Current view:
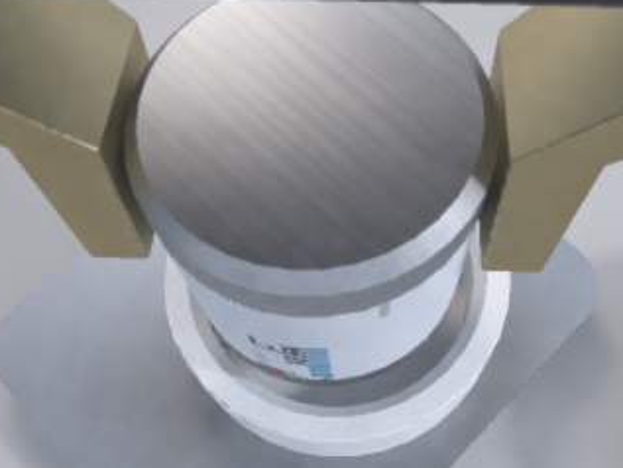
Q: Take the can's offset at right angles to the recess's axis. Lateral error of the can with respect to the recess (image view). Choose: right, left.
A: Left
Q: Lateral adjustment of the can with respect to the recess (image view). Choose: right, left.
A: Right
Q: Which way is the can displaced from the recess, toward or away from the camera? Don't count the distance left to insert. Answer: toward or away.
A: away
